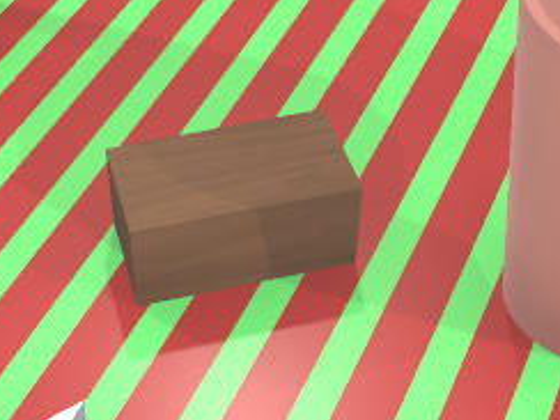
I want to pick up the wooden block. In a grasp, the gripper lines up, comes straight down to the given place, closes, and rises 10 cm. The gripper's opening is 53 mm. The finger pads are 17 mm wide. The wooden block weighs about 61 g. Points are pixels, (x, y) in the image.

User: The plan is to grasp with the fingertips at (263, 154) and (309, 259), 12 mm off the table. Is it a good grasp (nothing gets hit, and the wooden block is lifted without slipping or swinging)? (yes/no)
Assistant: yes
